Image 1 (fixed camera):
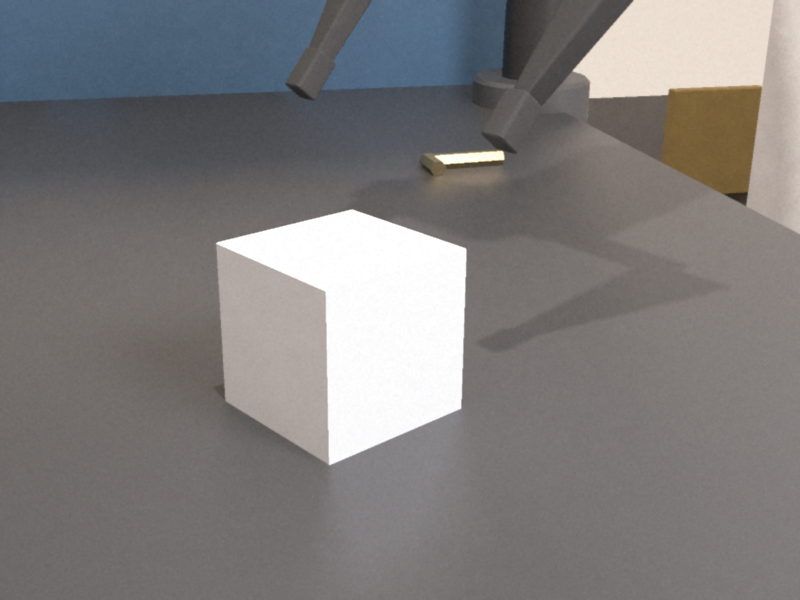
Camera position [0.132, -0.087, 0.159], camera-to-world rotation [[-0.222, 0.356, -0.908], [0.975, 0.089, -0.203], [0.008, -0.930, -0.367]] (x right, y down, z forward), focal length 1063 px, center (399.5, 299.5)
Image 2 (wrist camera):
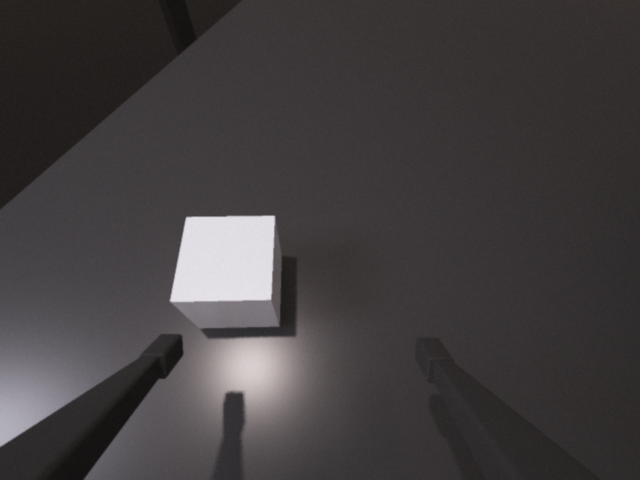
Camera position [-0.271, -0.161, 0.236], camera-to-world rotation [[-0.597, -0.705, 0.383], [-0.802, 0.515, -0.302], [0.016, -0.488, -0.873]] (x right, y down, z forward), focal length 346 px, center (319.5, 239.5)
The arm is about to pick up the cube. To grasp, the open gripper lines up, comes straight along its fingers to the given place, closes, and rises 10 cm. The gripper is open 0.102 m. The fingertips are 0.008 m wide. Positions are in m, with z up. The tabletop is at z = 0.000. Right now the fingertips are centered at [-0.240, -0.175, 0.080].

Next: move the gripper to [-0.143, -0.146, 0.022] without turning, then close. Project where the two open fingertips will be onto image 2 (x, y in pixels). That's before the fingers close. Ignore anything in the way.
[106, 271] and [259, 274]

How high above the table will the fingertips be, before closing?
0.022 m

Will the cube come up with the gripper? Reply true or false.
false
